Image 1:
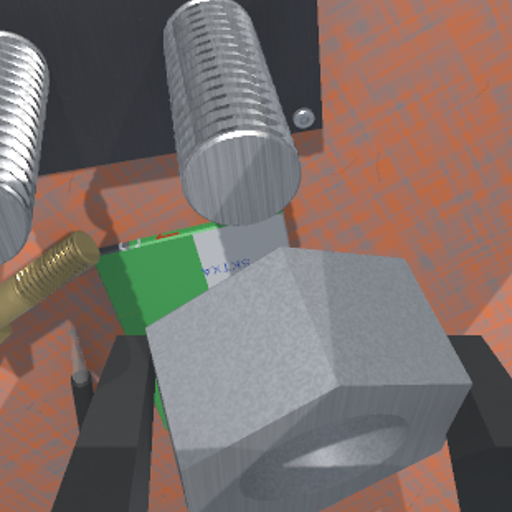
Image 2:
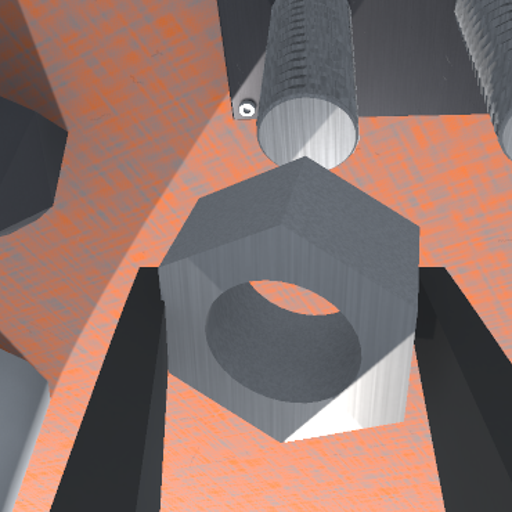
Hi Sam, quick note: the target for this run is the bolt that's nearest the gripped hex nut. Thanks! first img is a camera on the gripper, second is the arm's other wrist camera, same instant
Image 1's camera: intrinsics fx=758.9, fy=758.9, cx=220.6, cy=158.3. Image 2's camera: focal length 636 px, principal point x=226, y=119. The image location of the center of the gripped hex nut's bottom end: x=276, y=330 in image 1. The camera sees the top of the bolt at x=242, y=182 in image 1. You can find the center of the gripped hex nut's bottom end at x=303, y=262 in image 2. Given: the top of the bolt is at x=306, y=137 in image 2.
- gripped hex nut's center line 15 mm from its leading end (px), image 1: x=311, y=422
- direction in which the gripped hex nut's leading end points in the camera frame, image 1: [-0.28, -0.71, 0.65]
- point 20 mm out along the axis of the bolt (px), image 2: x=305, y=198
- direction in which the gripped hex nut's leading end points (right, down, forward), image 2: [0.28, -0.43, 0.86]
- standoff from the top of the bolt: 36 mm
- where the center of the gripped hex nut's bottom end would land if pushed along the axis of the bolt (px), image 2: x=307, y=136
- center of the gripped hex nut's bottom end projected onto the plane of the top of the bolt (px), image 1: x=242, y=182
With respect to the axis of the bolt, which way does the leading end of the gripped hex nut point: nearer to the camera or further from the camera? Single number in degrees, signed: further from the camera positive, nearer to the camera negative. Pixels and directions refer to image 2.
11
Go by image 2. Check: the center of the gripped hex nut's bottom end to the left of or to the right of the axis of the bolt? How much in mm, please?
0 mm
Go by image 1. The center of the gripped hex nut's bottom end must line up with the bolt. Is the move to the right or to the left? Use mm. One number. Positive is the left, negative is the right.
0
